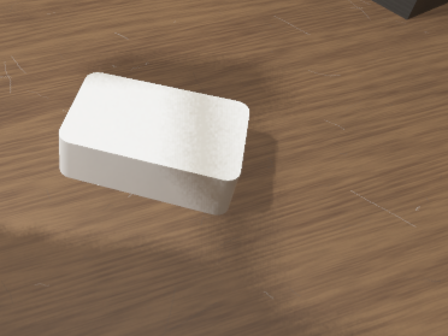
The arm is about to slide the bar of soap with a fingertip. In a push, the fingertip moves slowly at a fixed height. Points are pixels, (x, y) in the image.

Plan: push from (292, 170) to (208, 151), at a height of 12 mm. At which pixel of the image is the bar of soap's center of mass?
(153, 139)

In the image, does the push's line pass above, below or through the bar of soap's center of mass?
Through it

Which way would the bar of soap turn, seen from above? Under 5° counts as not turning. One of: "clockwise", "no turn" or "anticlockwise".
no turn
